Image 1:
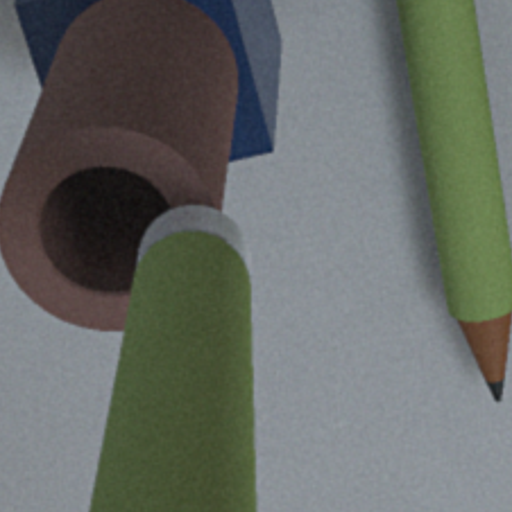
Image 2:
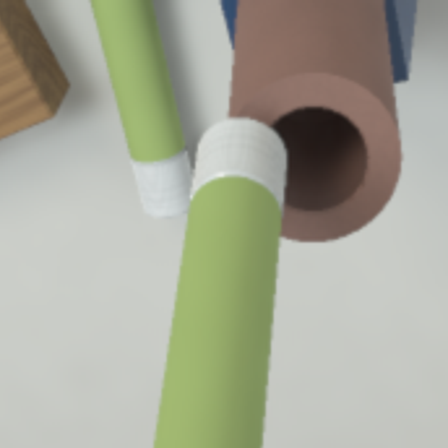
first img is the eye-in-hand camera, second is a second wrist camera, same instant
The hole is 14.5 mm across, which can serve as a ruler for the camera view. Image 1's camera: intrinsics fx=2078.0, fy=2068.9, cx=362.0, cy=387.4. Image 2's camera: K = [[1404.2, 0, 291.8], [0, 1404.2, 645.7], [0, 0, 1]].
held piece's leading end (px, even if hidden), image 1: (194, 257)
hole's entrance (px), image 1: (107, 231)
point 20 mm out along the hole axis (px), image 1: (87, 309)
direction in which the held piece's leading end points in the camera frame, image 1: [-0.06, -0.29, 0.95]
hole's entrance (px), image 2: (313, 161)
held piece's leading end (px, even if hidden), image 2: (242, 153)
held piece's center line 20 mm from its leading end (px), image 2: (231, 250)
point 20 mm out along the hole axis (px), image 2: (314, 234)
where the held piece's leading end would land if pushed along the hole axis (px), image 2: (242, 146)
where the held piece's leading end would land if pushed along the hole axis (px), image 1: (196, 249)
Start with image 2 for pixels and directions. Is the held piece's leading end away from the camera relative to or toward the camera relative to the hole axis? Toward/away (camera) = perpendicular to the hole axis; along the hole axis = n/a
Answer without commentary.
toward
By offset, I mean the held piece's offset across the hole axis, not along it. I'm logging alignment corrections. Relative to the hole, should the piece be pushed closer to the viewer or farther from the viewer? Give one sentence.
It should be pushed farther from the viewer.
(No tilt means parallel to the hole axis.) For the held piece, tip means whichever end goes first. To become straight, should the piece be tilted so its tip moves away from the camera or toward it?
It should be tilted so its tip moves away from the camera.
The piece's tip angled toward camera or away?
toward
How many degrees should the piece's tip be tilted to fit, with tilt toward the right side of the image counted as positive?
-2.4°
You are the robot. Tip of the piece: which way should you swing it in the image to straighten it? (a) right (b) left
b
